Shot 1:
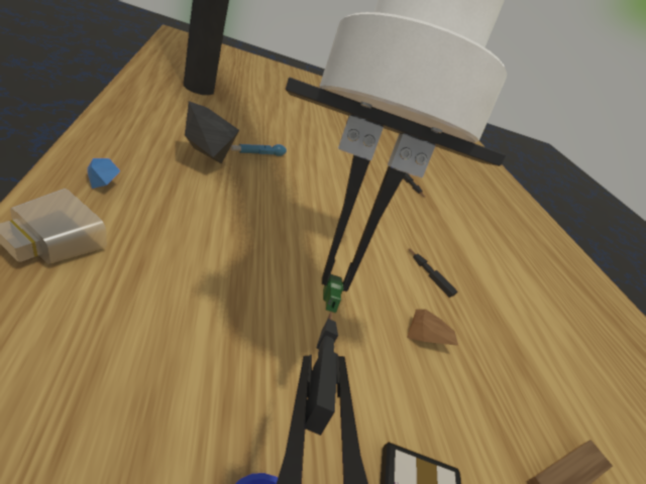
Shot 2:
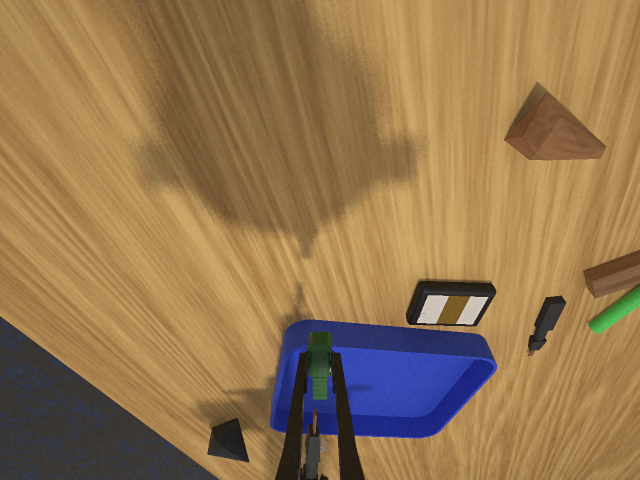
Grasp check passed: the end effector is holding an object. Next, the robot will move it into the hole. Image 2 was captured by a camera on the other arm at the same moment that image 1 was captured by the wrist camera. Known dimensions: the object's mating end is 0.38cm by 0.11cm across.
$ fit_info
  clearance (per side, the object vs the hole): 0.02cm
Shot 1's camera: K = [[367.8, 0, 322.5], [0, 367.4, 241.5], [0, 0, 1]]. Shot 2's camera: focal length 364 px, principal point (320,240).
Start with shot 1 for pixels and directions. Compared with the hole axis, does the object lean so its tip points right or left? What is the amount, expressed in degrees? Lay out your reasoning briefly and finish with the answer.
Tip at (329,314)
50 mm back along its center line: (322,384)
If it were straight, that would be at (331,387)
The difference has a component of 8.4 px left
At about 2.87 px/mm, that's 8.4 / 2.87 = 2.9 mm
Its tail end leans asin(2.9 / 50) = 3° that way, so its tip points right
Answer: 3° right
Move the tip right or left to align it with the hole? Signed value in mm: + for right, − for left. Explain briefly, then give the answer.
Tip at (329,314), hole at (333,304)
Gap along the axis ≈ 10.8 mm
Pushed straight in, it lands at (329,304)
Its miss has a component of 3.6 px left
Scale that way ≈ 1.98 px/mm
Offset = 3.6 / 1.98 = 1.8 mm
Answer: +1.8
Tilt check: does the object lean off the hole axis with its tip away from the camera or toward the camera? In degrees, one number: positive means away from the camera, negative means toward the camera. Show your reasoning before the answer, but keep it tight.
If it were straight, the object would be seen about 30° from end-on
It's seen about 29° from end-on
Its tail end leans 30 - 29 = 1° toward the camera, so its tip points away from the camera
Answer: +1
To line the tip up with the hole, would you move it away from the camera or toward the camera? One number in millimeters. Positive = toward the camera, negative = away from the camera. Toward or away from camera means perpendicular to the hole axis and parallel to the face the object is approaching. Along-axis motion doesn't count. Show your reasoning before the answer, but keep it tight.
Shot 1: tip at (329,314), hole at (333,304)
Shot 2: tip at (315,412), hole at (319,392)
Let g be the gap along the axis, d the offset away from shot 1's camera, and s the offset to the right in shot 1
s ≈ -1.8 mm
In shot 1 it looks 4.7 mm out along the axis: 0.47 g + 0.88 d + 0.01 s = 4.7
In shot 2 it looks 7.7 mm out along the axis: 0.73 g - 0.65 d + 0.24 s = 7.7
Solving: g = 10.8 mm, d = -0.4 mm
Answer: -0.4
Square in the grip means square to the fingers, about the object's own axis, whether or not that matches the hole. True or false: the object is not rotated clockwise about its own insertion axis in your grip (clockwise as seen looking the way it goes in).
False
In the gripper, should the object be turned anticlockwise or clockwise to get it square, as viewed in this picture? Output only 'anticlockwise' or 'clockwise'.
anticlockwise
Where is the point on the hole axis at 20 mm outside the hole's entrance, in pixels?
(334,326)
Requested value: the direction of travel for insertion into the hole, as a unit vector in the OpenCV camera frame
[0.01, -0.32, 0.95]
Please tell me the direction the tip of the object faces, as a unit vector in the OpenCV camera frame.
[0.07, -0.30, 0.95]
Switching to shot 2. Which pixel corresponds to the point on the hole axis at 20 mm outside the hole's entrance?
(319,429)
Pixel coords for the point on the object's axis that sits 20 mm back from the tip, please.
(312,447)
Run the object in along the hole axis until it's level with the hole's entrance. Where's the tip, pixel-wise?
(315,391)
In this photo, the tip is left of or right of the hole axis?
Left
